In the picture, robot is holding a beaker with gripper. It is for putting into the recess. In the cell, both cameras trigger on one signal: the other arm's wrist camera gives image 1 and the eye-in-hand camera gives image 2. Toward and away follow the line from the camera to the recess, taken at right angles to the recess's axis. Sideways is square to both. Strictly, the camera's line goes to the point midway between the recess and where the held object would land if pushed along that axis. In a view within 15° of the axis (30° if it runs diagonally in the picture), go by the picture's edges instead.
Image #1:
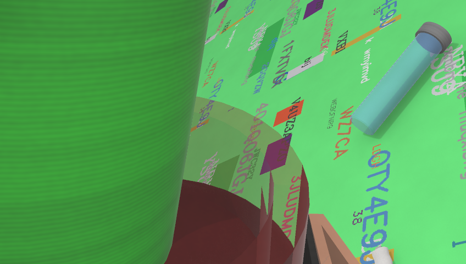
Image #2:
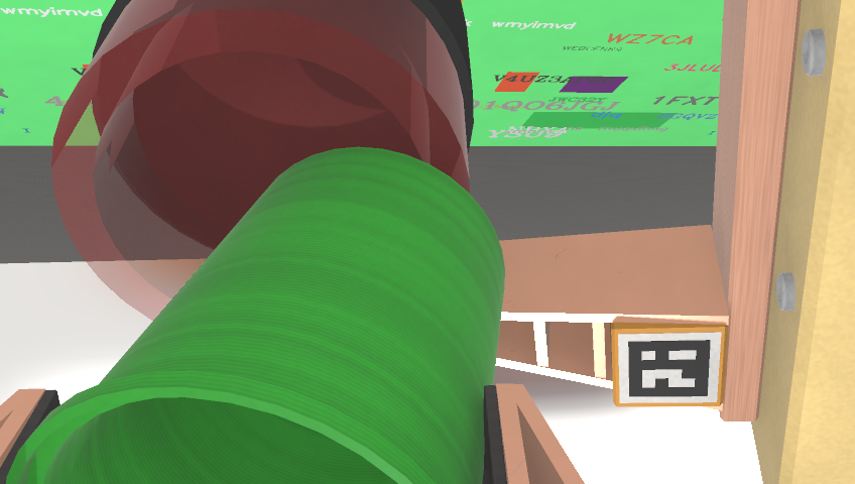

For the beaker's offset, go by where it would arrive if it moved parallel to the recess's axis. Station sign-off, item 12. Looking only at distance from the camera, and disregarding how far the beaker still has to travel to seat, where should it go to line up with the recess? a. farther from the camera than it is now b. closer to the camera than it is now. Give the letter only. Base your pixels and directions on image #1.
a
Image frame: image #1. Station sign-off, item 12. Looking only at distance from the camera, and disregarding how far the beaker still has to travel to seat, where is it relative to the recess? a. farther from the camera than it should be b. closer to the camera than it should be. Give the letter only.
b
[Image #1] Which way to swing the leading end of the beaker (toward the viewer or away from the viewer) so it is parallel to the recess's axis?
away
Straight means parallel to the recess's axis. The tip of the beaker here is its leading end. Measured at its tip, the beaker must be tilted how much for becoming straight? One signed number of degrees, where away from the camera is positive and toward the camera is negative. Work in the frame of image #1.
+7°
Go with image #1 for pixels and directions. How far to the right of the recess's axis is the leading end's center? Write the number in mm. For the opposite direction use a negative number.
-13.6
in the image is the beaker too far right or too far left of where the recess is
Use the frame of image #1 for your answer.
too far left
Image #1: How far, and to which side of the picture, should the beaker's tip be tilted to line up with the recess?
10° to the right
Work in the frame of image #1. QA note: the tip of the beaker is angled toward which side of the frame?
Left
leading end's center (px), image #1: (34,227)
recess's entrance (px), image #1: (129,183)
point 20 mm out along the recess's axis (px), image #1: (112,65)
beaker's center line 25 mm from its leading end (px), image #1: (27,35)
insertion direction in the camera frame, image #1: [0.00, 0.82, 0.57]
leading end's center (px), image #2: (374,266)
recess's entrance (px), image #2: (263,204)
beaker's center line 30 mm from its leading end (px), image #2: (310,414)
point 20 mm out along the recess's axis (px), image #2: (240,303)
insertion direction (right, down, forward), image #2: [-0.01, -0.60, 0.80]
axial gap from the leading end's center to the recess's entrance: 3.9 mm
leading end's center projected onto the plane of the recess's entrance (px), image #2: (375,249)
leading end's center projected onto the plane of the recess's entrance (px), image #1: (41,249)
